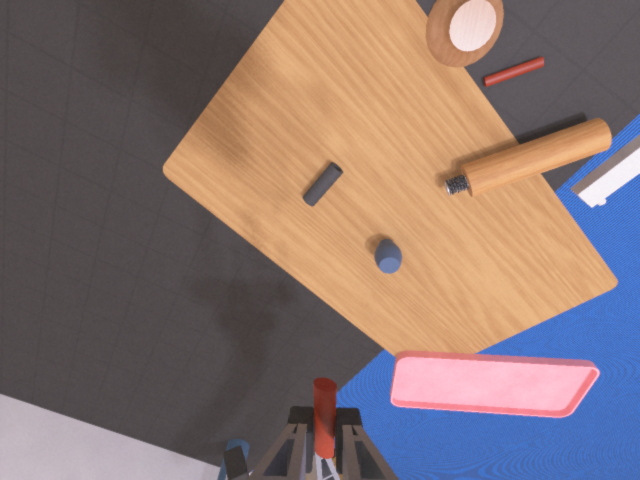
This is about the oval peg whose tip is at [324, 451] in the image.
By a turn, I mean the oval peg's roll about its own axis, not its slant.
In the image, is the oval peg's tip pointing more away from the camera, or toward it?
Away

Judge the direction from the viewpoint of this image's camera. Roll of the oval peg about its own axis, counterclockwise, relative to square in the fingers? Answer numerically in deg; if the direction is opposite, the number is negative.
-17
